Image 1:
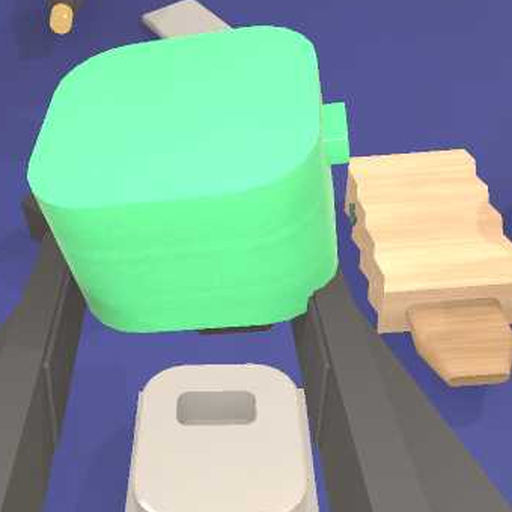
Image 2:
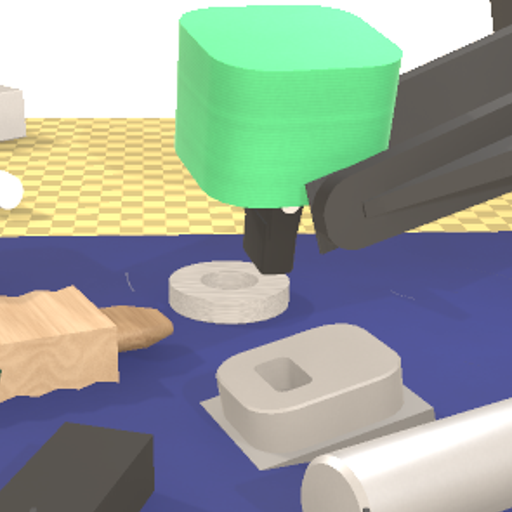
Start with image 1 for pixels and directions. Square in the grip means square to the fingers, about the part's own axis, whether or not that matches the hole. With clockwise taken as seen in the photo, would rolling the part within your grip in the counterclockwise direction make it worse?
No
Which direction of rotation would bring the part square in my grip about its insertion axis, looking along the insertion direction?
Counterclockwise
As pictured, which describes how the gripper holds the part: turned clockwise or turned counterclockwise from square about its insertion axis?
It's held turned clockwise from square.
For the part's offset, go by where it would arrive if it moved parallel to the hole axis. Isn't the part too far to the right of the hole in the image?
Yes
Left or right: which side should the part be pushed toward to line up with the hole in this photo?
left
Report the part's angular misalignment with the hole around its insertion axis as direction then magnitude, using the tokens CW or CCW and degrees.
CW 5
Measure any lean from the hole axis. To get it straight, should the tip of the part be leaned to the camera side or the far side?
Lean it 10° to the camera side.
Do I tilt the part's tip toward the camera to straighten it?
Yes.
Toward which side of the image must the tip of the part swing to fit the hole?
Left
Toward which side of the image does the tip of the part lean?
Right
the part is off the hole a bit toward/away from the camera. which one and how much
toward, 2.1 mm
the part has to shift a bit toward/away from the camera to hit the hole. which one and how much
away, 2.1 mm
